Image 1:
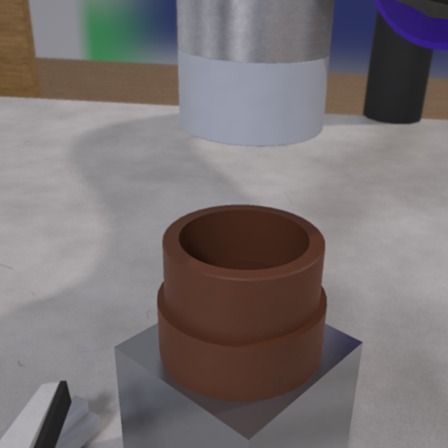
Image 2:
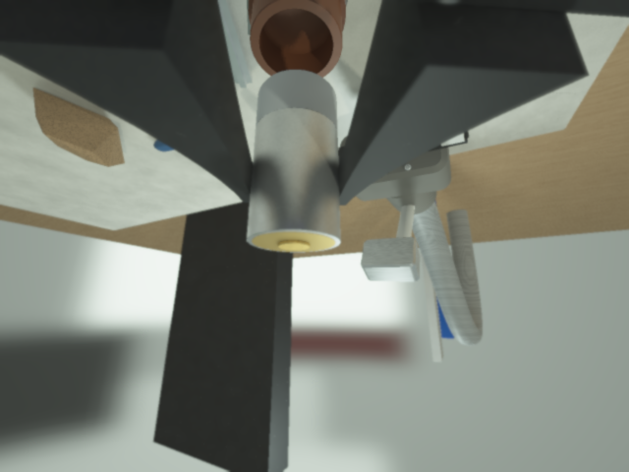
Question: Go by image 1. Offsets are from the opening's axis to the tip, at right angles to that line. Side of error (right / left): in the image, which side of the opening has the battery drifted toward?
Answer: Right
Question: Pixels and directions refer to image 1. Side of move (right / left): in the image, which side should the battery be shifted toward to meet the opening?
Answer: Left
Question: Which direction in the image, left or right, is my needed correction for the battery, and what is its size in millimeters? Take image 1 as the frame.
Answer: Left, 1 mm
